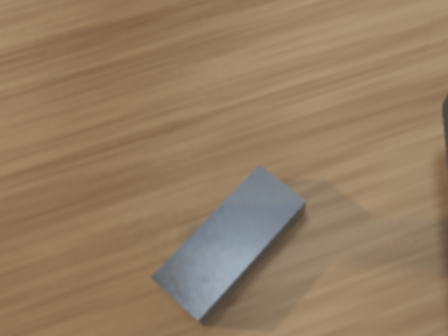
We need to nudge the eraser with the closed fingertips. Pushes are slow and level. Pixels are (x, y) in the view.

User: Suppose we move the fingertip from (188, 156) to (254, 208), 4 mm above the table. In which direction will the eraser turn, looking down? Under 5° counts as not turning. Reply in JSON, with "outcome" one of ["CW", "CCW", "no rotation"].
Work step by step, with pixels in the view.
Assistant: In the view, it goes mostly right.
The center of mass is at (232, 243).
The push's line passes above the center of mass.
Pushing right, above the center of mass, turns it clockwise.
Answer: {"outcome": "CW"}
